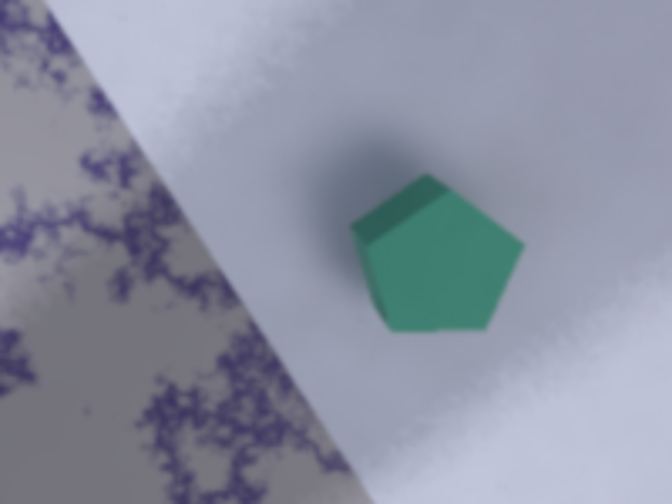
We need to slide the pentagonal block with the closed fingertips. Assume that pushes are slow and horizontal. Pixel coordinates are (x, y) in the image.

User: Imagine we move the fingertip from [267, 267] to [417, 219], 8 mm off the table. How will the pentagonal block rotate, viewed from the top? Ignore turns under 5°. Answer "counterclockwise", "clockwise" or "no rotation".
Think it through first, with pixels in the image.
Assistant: In the image, it goes mostly right.
The center of mass is at [431, 257].
The push's line passes above the center of mass.
Pushing right, above the center of mass, turns it clockwise.
Answer: clockwise
